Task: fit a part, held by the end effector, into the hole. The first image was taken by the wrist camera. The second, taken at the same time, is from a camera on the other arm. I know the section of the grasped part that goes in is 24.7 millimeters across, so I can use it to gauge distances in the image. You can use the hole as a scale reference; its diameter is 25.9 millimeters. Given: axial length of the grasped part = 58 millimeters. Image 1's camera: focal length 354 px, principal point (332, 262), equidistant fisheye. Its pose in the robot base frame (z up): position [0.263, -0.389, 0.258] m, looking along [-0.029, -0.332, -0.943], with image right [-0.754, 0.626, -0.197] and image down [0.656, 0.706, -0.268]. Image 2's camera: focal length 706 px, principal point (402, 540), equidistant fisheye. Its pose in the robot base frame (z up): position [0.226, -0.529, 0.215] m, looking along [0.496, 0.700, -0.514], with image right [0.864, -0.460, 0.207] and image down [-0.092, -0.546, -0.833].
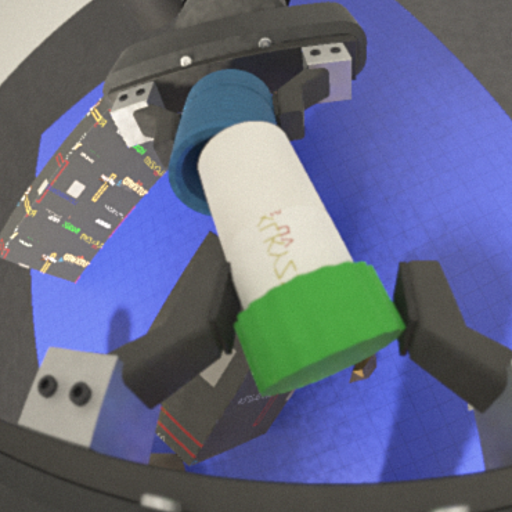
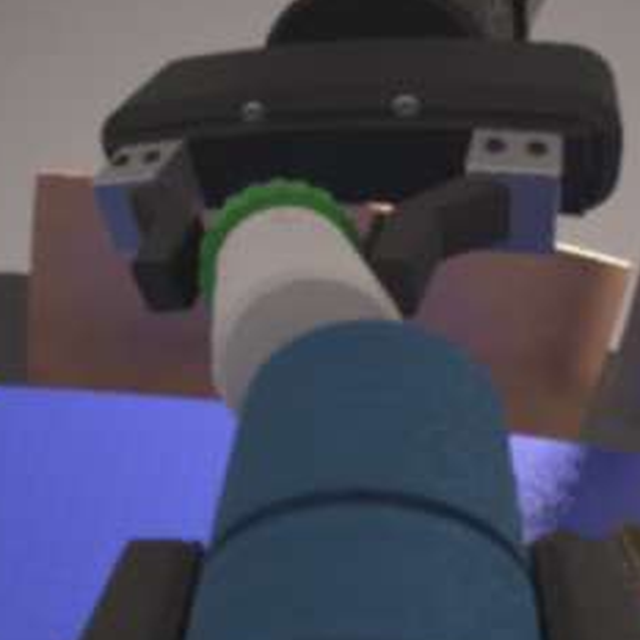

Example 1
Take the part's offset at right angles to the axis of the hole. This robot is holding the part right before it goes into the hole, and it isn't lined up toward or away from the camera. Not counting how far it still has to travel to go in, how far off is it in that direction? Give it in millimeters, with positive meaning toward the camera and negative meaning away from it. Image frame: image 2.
+6.9 mm
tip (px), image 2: (312, 364)
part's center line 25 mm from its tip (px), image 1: (274, 230)
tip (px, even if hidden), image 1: (243, 156)
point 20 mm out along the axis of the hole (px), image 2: (377, 343)
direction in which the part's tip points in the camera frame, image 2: [0.22, 0.59, -0.77]
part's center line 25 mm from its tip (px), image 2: (294, 304)
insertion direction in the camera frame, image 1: [-0.19, -0.79, 0.58]
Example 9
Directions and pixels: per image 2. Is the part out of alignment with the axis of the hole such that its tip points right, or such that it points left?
right
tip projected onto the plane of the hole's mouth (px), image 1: (243, 148)
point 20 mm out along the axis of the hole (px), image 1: (223, 226)
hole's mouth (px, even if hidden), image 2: (373, 432)
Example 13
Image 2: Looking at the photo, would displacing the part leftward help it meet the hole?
No
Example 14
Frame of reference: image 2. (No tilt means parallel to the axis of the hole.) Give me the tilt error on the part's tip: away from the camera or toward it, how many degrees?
Toward the camera, 14°
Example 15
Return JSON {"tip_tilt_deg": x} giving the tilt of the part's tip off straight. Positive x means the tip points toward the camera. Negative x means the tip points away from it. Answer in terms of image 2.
{"tip_tilt_deg": 14}
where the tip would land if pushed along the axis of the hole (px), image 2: (309, 381)
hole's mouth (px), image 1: (225, 176)
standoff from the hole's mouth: 3.5 mm
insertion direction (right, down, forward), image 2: [0.00, 0.76, -0.65]
